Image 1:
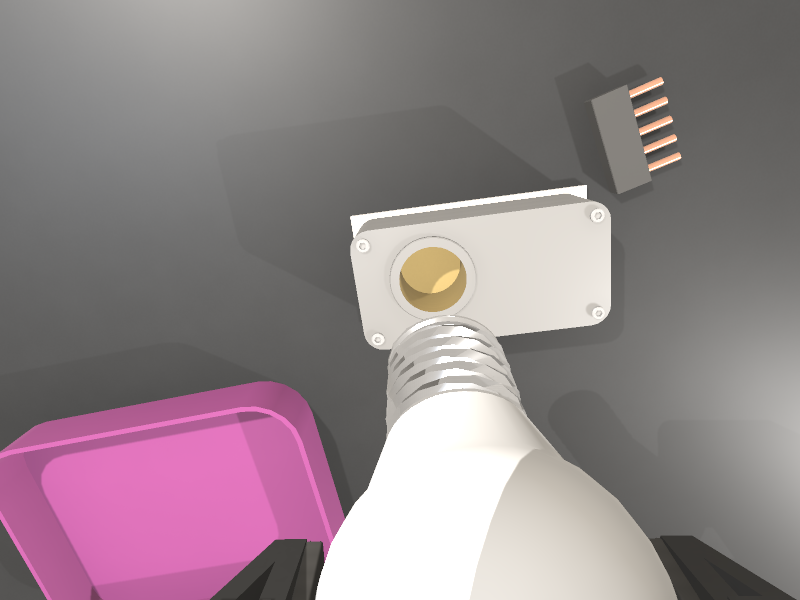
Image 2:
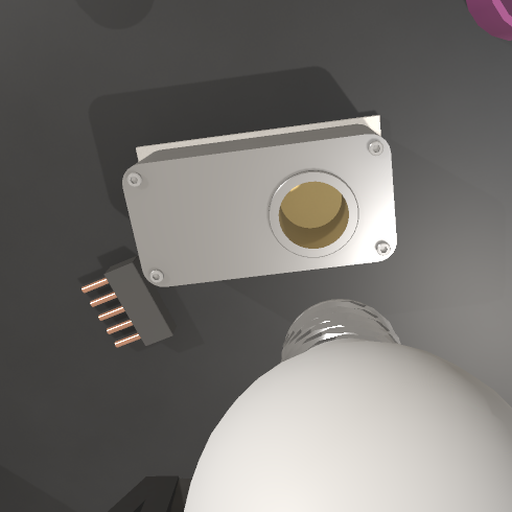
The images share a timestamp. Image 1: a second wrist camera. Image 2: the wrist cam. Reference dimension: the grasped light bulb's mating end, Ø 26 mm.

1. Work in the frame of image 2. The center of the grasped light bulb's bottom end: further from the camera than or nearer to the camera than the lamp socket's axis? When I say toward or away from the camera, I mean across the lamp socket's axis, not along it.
Further
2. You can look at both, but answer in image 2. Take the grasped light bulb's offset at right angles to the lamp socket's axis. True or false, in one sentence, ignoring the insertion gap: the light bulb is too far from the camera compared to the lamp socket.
True, it is too far from the camera.
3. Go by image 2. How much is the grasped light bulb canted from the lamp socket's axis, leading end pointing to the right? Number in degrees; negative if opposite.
0
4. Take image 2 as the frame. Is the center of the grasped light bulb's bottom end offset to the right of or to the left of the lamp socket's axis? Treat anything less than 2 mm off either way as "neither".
neither
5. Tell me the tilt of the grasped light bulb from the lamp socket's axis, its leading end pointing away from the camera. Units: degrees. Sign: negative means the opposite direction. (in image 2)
11
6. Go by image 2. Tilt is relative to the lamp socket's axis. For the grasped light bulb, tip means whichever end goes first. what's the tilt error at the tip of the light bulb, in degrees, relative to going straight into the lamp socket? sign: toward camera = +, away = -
-11°
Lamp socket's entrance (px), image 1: [432, 280]
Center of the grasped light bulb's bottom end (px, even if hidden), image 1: [445, 362]
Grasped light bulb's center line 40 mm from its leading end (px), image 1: [472, 522]
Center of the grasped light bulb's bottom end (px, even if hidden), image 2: [339, 353]
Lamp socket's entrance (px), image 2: [313, 215]
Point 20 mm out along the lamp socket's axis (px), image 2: [316, 232]
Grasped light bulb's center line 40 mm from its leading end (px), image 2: [359, 462]
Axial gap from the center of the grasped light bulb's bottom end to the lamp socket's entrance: 87.1 mm
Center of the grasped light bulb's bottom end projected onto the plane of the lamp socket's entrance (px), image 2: [317, 229]
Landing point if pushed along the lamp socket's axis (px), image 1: [429, 267]
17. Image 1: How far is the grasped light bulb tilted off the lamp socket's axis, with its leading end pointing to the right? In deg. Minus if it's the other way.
-2
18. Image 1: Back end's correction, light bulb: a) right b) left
b
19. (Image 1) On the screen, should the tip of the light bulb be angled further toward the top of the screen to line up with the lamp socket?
No
